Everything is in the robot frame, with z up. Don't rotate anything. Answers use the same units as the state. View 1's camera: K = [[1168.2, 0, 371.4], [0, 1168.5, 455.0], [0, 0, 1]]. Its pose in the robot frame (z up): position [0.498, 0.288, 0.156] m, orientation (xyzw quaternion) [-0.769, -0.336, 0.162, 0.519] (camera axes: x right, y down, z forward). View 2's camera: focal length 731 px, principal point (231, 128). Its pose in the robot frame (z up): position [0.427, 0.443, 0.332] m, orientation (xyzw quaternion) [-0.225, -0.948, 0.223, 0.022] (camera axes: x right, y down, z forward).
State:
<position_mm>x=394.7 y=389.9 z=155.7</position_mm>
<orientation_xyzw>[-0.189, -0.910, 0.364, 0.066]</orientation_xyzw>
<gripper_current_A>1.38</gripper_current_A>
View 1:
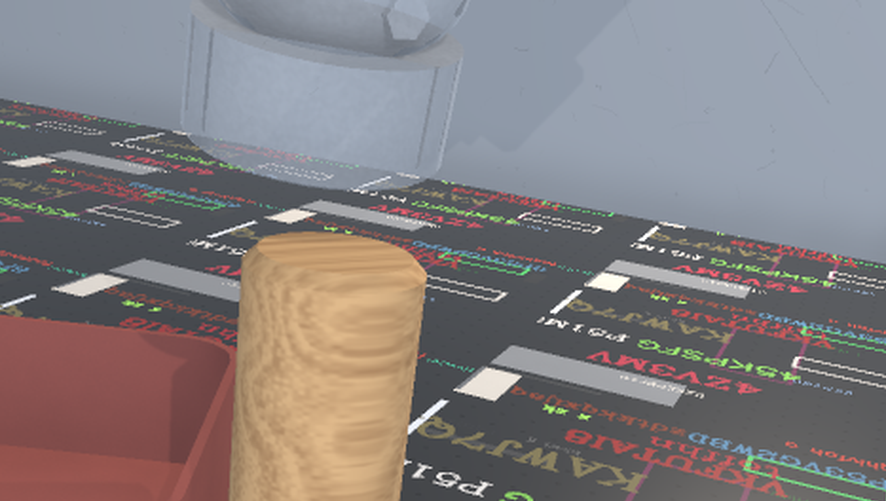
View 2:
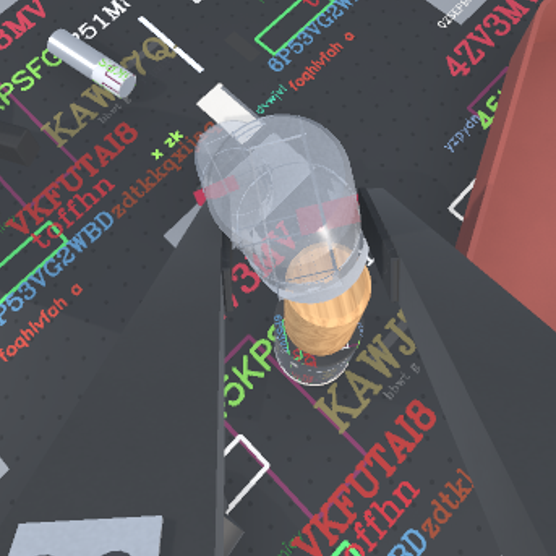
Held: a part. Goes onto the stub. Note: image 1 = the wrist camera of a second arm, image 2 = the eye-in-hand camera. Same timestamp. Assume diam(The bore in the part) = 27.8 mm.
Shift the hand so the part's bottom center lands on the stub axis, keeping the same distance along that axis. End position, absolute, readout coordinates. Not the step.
x=392.3 y=398.4 z=155.7
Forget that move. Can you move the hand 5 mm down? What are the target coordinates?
x=394.7 y=389.9 z=150.7
